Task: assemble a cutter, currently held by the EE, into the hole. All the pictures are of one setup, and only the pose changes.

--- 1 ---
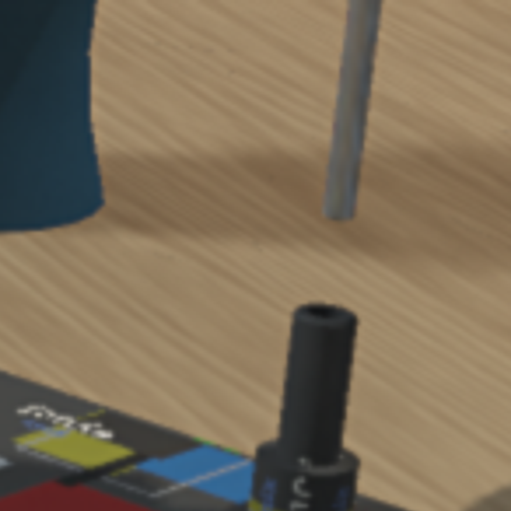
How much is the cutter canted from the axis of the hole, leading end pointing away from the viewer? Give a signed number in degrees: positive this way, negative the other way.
0
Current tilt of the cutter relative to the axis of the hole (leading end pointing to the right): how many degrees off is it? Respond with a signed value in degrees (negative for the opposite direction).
0
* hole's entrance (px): (326, 312)

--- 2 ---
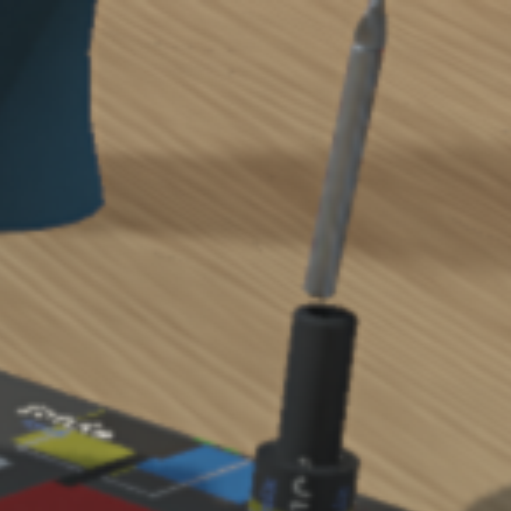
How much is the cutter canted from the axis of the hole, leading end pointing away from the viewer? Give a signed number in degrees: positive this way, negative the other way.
-1
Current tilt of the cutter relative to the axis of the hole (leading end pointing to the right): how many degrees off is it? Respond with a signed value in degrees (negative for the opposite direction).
-4
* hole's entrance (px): (326, 312)
